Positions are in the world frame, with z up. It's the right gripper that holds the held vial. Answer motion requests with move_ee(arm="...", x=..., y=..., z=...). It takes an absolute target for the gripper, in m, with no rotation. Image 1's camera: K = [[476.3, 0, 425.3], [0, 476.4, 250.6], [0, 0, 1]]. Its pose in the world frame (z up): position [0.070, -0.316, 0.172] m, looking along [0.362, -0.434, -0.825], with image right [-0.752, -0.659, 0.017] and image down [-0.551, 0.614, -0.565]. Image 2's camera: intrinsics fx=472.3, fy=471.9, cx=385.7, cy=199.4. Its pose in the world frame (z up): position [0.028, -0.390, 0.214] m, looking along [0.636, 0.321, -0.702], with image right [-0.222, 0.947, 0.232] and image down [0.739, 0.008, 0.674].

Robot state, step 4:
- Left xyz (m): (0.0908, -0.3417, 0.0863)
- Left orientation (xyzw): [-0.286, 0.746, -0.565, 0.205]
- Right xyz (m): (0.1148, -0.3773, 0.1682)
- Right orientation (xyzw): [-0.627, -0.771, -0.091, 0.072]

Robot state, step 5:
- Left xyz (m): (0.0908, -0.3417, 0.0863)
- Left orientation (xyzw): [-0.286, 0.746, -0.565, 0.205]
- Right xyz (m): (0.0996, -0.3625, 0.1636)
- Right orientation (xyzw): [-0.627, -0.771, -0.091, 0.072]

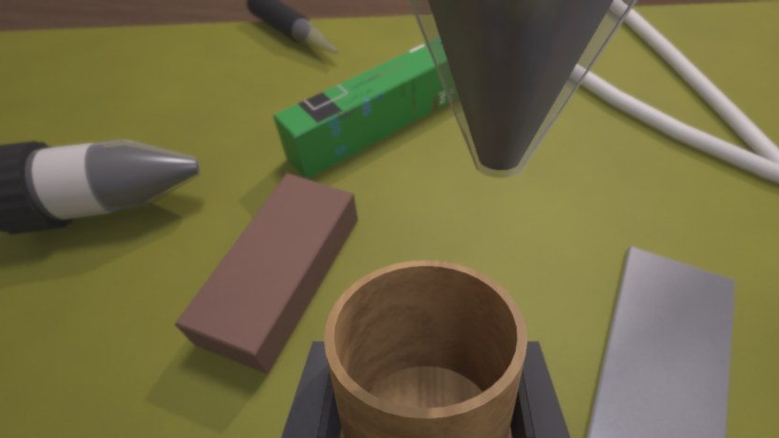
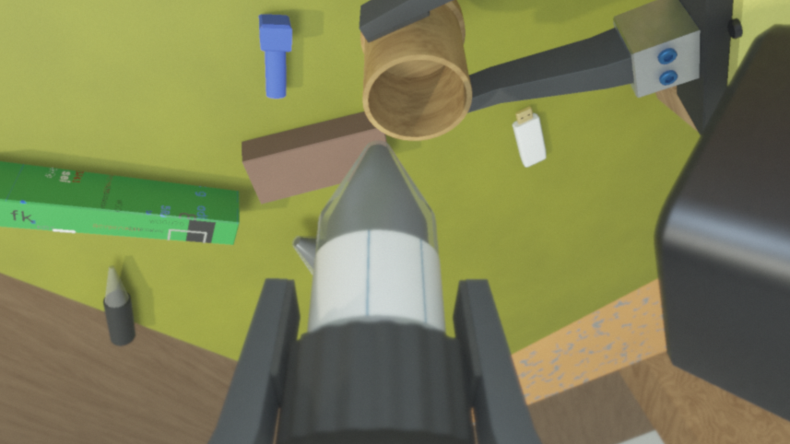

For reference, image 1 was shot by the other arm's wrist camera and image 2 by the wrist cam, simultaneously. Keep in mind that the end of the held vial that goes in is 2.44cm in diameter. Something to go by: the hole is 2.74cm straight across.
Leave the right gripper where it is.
move_ee(arm="right", x=0.0996, y=-0.3625, z=0.1636)

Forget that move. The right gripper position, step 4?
(0.1148, -0.3773, 0.1682)

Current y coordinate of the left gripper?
-0.3417

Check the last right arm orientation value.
[-0.627, -0.771, -0.091, 0.072]
